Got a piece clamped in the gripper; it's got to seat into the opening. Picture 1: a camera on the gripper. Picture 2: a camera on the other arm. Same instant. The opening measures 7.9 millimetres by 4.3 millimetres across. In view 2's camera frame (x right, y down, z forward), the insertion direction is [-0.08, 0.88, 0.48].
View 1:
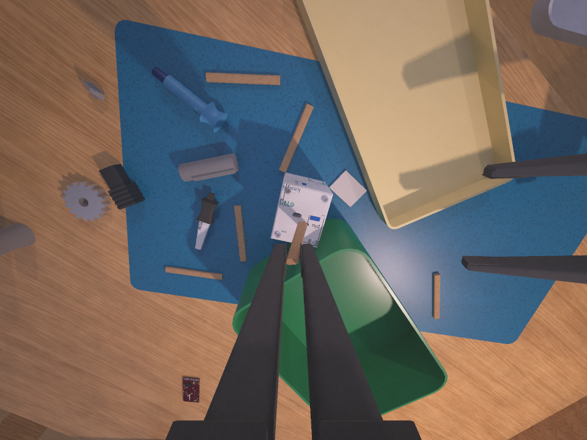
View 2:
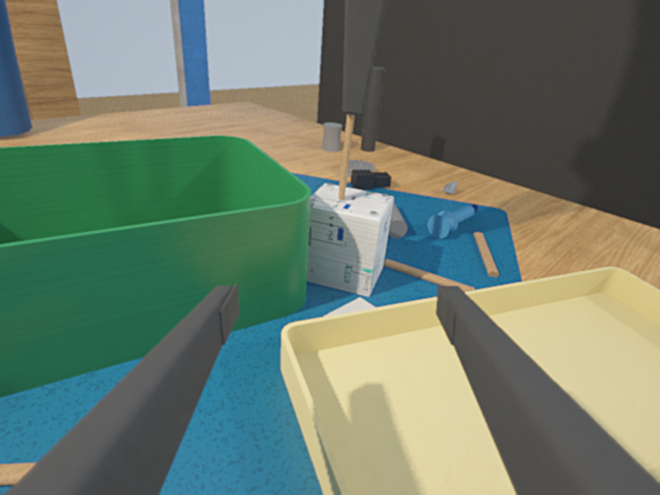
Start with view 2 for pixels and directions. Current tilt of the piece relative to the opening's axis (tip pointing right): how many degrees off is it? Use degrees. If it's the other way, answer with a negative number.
-1
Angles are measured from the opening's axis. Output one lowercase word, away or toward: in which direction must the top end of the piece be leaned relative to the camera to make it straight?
toward
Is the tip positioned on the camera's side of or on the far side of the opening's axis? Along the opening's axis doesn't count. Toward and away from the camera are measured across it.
Camera's side
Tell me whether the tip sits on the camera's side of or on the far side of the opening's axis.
Camera's side
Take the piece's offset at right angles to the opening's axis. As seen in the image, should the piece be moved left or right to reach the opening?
Right
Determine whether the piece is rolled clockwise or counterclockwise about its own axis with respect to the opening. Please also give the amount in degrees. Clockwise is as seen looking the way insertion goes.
Counterclockwise, 21 degrees
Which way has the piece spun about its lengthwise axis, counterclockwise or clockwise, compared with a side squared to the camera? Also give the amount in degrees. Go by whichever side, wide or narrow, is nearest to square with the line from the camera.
Hard to tell from this view: probably between 27 degrees clockwise and 14 degrees counterclockwise. A closer look or another angle would help.
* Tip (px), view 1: (302, 223)
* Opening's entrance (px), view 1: (297, 215)
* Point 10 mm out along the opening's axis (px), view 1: (297, 219)
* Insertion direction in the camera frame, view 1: [0.00, -0.34, 0.94]
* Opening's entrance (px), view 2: (352, 198)
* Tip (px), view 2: (341, 198)
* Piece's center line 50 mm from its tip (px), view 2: (350, 119)
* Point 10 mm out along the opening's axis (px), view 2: (354, 183)
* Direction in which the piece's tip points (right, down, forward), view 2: [-0.11, 0.92, 0.37]
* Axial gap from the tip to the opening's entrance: 1 mm
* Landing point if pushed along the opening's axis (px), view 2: (341, 199)
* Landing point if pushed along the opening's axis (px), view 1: (302, 223)
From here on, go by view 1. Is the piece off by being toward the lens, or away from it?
Away from the lens, 8 mm.
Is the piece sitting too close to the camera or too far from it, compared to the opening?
Too far
